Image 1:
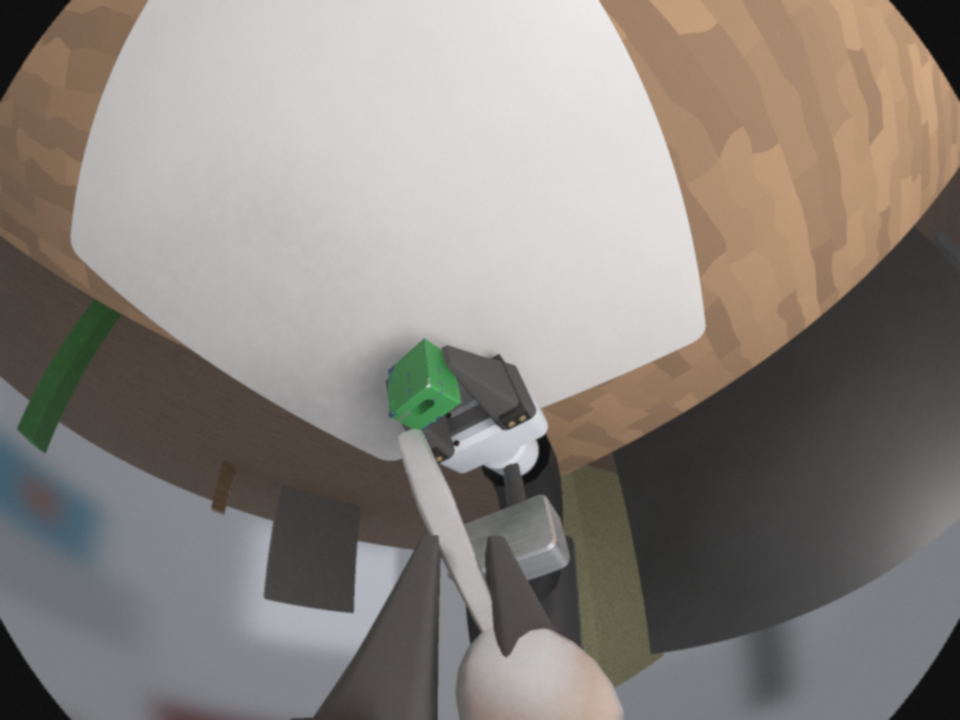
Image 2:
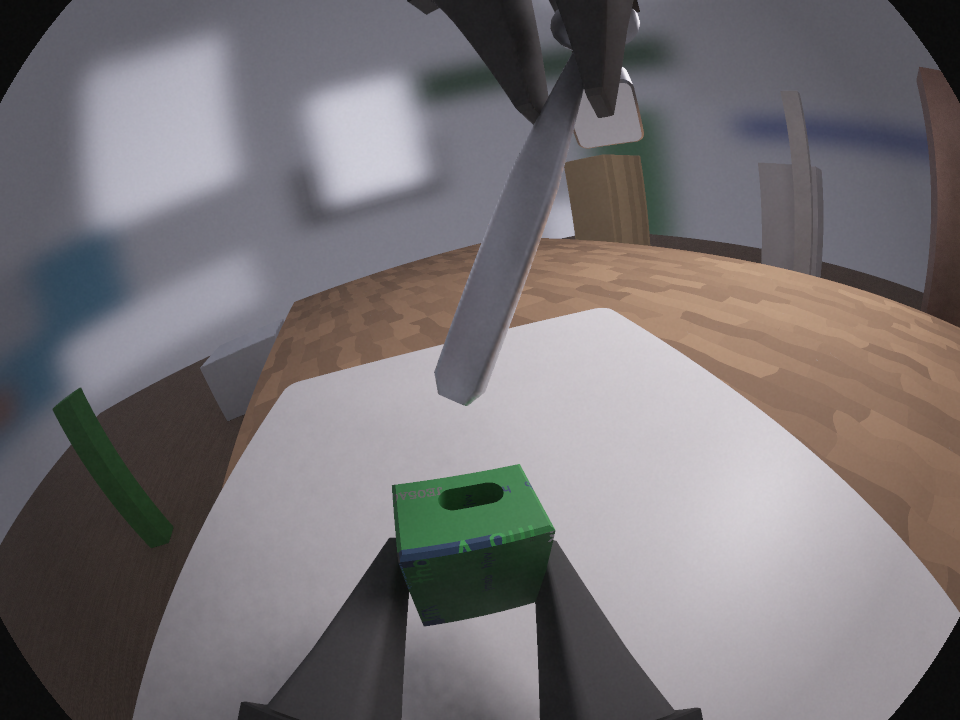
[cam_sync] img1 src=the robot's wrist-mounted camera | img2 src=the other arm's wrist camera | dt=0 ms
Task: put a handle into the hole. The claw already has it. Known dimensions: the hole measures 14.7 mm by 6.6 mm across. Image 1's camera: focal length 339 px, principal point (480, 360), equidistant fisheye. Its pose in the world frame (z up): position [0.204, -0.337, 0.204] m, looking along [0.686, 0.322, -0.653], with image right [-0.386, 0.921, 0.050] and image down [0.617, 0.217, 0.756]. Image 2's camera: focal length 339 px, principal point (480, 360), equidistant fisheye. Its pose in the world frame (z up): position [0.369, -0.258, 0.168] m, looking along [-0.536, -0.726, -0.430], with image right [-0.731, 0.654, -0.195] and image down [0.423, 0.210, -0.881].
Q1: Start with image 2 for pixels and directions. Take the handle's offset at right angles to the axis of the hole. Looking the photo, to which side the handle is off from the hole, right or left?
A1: Left

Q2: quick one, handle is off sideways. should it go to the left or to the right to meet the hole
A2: to the right

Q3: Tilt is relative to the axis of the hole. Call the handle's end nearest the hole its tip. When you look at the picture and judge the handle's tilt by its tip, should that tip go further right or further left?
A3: The tip should go further right.

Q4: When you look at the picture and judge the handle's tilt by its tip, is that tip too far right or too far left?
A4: The tip is too far left.

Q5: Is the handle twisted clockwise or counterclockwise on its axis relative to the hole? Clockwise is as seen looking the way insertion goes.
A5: Clockwise

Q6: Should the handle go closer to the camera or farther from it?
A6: Closer

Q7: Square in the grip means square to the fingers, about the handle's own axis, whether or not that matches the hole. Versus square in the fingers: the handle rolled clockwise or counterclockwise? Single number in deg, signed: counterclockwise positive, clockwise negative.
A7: +16

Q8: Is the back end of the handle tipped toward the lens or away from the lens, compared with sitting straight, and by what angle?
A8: Away from the lens, 18°

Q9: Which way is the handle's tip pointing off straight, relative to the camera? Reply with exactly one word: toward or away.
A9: toward
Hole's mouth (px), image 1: (422, 407)
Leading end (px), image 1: (408, 432)
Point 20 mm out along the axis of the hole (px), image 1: (426, 440)
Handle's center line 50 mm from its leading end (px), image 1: (433, 498)
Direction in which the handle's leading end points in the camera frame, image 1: [-0.35, -0.24, 0.91]
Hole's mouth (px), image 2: (471, 496)
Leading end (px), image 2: (452, 399)
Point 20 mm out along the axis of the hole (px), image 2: (467, 422)
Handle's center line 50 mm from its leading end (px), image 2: (531, 186)
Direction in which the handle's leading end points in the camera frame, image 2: [-0.34, 0.94, 0.07]
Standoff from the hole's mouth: 19.4 mm
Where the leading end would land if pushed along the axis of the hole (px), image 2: (457, 467)
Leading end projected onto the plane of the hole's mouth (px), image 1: (406, 400)

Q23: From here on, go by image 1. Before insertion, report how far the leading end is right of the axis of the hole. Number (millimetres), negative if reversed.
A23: -7.9
